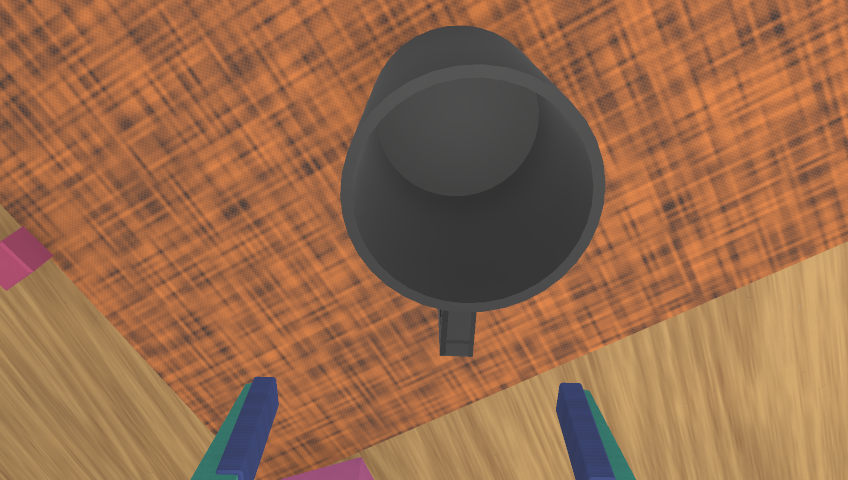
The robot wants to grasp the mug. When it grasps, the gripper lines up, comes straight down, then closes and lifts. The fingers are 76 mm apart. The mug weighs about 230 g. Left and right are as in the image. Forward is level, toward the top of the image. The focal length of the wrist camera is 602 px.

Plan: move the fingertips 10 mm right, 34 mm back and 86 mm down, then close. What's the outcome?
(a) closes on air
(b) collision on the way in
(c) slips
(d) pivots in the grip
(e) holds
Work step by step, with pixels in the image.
Open fingertips: (355, 323) and (534, 326)
Their height above the table: 48 mm
Way in: clear.
Between the pads: nothing. They close 7 mm to the side of it.
Answer: a

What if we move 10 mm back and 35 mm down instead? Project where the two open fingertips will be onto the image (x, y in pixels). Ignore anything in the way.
(304, 345) and (533, 350)

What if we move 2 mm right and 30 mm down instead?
(304, 328) and (543, 333)

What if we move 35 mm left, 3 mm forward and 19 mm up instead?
(115, 432) and (430, 438)

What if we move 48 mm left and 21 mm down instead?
(137, 345) and (387, 350)

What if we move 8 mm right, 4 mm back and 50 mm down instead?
(335, 308) and (552, 312)

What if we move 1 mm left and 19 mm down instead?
(290, 350) and (543, 355)

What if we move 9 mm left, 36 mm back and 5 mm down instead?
(264, 474) and (513, 478)
